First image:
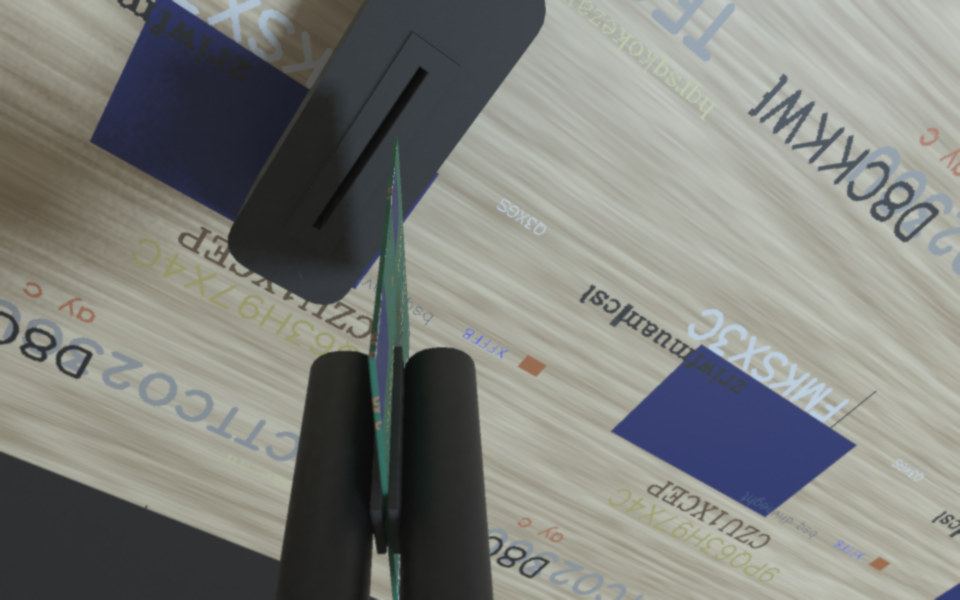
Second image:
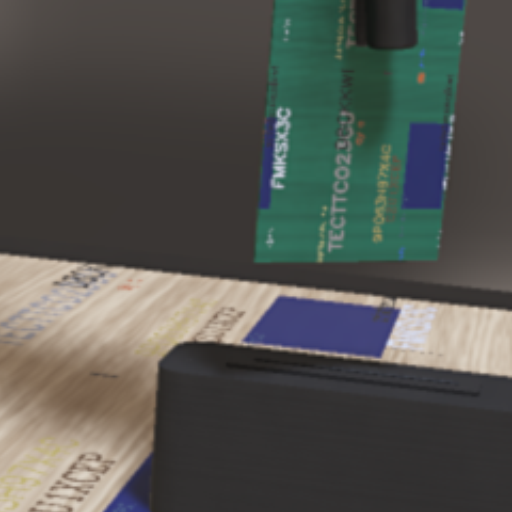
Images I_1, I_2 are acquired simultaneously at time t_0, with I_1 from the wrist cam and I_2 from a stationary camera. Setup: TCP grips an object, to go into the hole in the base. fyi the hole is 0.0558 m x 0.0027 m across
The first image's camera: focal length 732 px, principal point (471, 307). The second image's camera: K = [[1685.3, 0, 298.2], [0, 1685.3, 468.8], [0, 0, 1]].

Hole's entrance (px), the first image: (367, 153)
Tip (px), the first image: (402, 242)
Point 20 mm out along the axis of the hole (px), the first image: (361, 181)
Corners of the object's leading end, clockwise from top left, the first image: (394, 142), (398, 142), (409, 327), (406, 327)
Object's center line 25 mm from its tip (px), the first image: (399, 293)
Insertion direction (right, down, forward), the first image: [-0.05, -0.53, 0.85]
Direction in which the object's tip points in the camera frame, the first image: [-0.05, -0.53, 0.85]
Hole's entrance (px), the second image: (354, 371)
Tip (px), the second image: (348, 261)
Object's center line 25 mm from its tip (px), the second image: (357, 163)
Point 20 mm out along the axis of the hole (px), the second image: (361, 298)
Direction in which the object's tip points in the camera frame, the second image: [-0.08, 0.95, 0.30]
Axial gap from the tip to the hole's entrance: 32 mm
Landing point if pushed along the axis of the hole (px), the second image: (336, 382)
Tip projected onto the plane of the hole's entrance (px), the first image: (405, 190)
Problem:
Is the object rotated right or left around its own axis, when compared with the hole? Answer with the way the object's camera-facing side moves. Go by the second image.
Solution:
Right
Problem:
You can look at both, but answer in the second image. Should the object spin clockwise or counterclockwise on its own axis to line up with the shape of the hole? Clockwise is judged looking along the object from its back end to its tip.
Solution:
Clockwise
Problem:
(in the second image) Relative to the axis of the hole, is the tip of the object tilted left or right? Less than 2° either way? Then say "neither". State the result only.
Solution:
neither
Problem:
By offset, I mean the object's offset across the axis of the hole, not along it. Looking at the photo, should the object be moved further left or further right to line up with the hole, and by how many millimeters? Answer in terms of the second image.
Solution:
Further right, 4 mm
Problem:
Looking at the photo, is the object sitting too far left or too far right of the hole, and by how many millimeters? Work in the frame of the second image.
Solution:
Too far left, 4 mm
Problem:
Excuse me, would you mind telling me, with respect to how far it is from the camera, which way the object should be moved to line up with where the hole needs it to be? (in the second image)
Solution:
Farther from the camera
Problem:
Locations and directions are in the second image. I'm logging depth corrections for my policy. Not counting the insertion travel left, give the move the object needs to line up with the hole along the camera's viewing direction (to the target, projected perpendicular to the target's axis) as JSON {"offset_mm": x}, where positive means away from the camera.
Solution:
{"offset_mm": 14}
